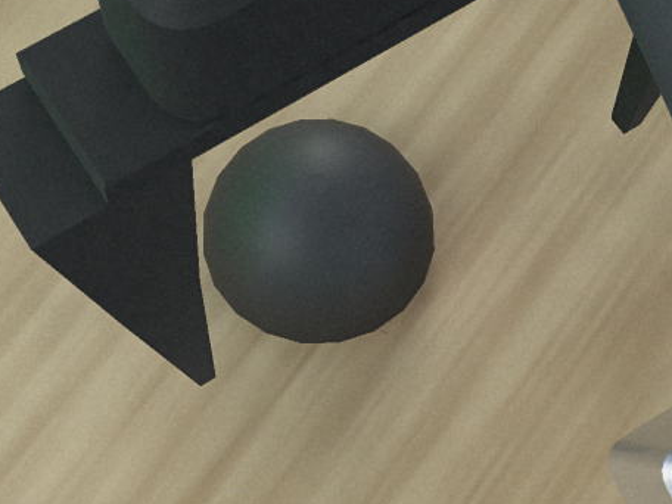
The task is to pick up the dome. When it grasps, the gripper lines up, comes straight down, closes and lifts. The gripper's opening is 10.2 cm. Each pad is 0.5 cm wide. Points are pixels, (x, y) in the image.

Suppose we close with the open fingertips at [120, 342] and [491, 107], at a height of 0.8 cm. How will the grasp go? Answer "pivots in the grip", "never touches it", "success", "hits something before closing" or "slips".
success
